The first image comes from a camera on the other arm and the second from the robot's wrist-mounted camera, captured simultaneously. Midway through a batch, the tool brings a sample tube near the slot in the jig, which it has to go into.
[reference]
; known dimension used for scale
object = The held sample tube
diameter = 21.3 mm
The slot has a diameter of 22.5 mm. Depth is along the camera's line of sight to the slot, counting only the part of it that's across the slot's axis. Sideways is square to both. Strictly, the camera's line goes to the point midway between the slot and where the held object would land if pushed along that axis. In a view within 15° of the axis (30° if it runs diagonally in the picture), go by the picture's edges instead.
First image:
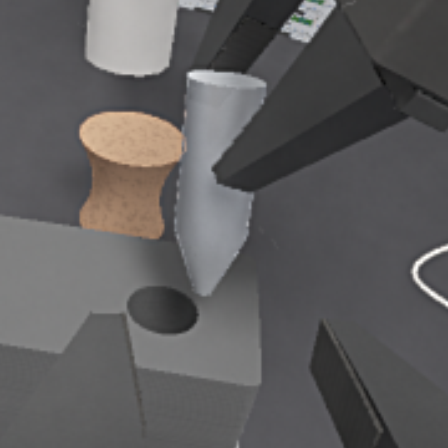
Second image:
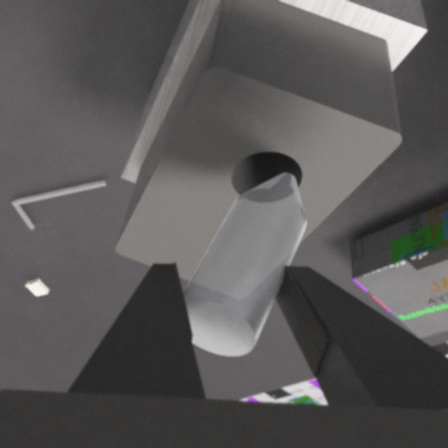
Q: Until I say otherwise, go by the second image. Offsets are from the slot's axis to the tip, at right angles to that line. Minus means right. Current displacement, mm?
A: -6.3 mm
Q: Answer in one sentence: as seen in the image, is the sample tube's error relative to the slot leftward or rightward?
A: Its error is rightward.
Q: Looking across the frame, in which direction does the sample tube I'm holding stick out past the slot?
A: To the right.
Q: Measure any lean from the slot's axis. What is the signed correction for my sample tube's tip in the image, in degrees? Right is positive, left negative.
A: -14°
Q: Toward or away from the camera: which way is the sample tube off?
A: Toward the camera
